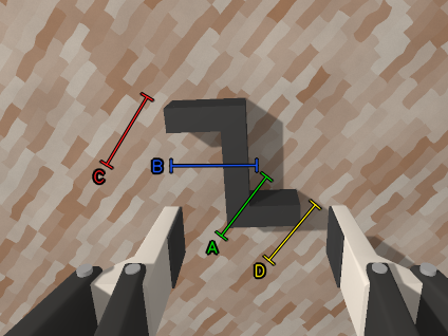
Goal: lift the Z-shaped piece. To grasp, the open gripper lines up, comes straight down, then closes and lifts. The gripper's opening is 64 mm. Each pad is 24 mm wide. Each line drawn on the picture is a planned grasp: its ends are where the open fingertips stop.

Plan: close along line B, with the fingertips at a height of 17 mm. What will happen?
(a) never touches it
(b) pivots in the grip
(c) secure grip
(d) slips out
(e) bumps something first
c
